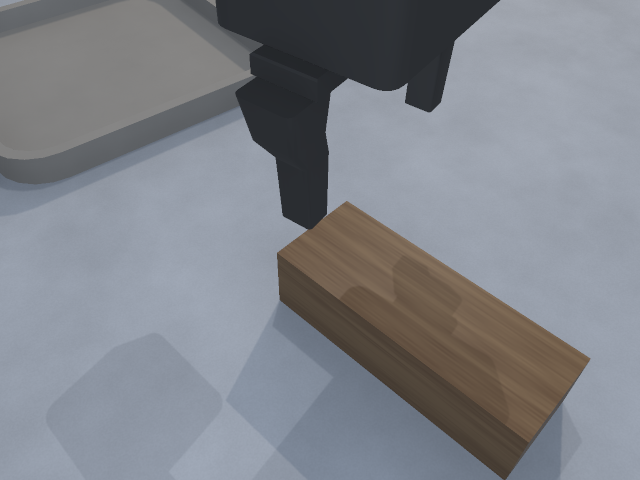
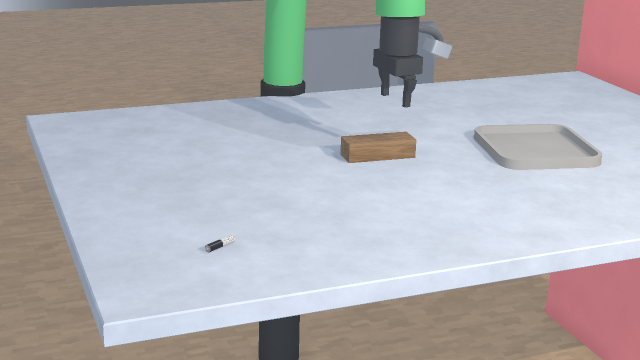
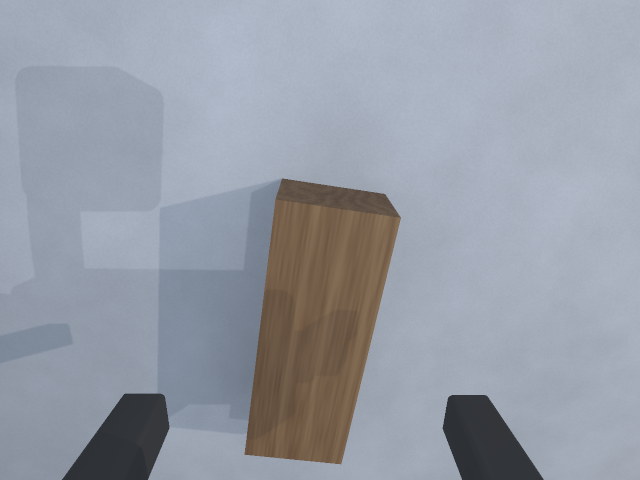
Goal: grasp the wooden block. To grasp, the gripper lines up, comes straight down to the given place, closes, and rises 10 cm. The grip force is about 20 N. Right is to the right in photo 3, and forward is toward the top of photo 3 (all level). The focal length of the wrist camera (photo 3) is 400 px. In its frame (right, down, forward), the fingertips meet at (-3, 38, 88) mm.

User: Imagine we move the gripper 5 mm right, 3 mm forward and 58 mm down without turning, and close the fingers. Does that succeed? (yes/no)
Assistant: no

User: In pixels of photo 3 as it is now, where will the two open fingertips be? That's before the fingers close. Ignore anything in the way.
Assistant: (236, 278) and (410, 280)

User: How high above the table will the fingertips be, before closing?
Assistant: 34 mm
